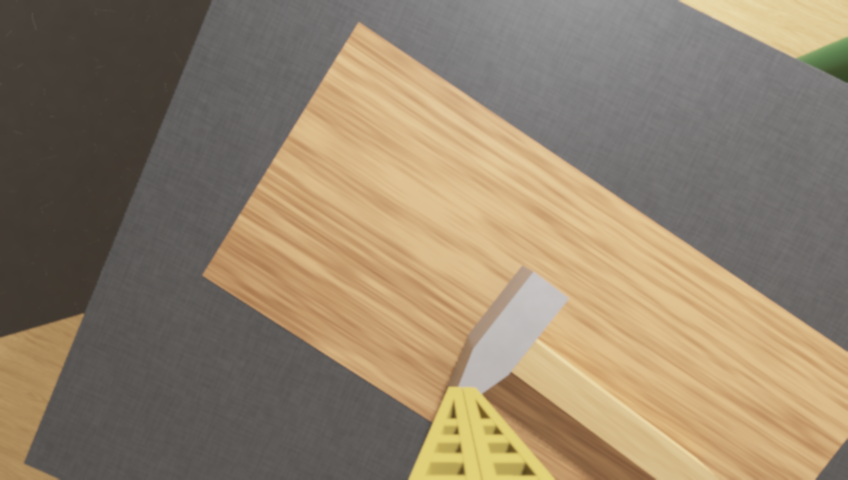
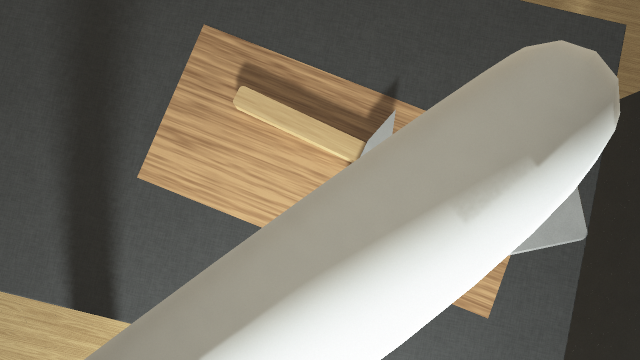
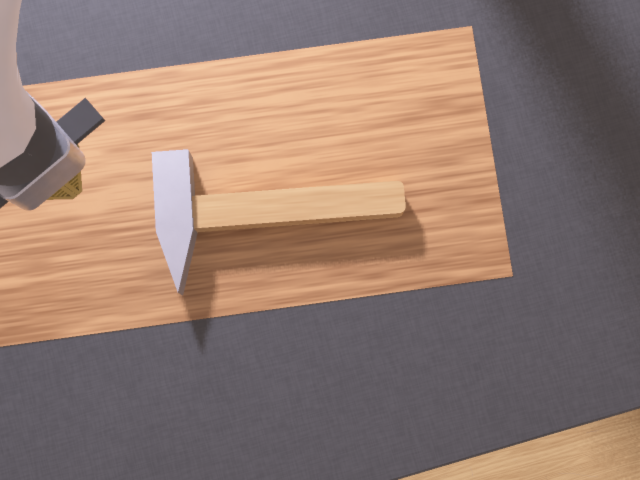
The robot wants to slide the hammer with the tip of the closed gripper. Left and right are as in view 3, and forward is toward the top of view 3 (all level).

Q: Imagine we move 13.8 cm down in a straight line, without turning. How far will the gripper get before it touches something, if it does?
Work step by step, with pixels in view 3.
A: Path of the gripper's tip: [71, 187] to [114, 221]
Height above the table: 15.5 cm to 1.8 cm
Nothing is in the way.
Answer: All the way
